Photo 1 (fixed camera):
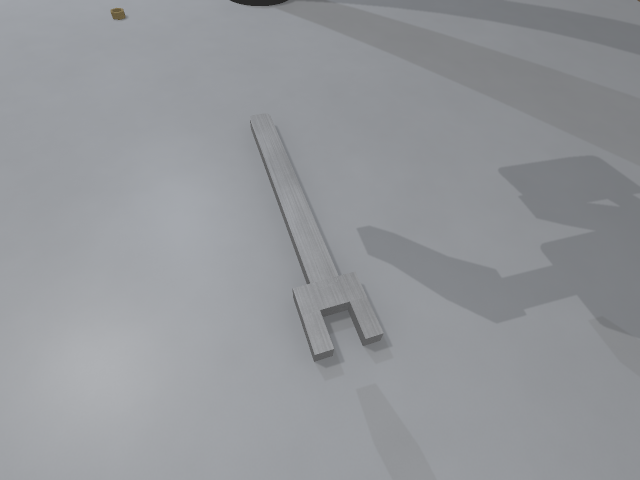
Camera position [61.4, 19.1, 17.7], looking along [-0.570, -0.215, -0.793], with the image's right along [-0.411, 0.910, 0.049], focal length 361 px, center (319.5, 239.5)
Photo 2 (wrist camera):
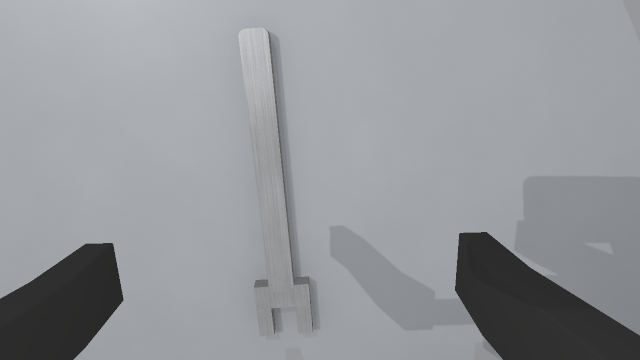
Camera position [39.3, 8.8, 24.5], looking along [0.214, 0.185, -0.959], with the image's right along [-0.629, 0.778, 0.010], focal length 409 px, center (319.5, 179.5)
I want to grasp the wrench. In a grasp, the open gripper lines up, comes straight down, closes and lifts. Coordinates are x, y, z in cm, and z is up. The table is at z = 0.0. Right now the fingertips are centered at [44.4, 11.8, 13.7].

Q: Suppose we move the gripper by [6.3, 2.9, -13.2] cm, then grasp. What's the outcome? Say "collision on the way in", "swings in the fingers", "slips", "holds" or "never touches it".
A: holds

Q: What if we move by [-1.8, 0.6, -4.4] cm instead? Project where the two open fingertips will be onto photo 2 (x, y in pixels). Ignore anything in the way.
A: [207, 193] and [462, 185]

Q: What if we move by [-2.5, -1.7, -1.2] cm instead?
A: [130, 164] and [460, 155]

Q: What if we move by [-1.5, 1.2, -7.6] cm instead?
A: [232, 185] and [443, 179]

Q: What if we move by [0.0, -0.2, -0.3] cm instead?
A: [116, 262] and [447, 252]
